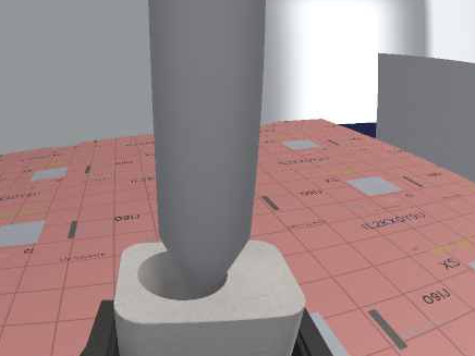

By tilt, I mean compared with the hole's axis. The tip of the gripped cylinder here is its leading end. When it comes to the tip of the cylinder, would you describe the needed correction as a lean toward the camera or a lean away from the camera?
Toward
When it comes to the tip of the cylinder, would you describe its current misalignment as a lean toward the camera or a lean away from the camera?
Away
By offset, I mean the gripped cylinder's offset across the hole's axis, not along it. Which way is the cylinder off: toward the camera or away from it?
Toward the camera, 5 mm.
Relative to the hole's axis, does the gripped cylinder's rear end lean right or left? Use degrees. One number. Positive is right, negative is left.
-1
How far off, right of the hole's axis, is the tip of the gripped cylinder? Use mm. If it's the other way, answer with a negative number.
4
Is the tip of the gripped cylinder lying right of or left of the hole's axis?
Right
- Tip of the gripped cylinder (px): [203, 271]
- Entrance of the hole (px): [182, 272]
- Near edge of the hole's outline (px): [180, 300]
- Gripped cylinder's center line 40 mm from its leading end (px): [207, 57]
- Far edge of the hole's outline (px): [184, 249]
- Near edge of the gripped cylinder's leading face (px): [203, 286]
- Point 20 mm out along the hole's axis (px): [184, 183]
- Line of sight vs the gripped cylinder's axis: 49°
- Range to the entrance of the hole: 7.8 cm
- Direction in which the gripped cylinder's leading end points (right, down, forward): [0.02, 0.87, 0.50]
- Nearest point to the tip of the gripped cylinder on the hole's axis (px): [182, 258]
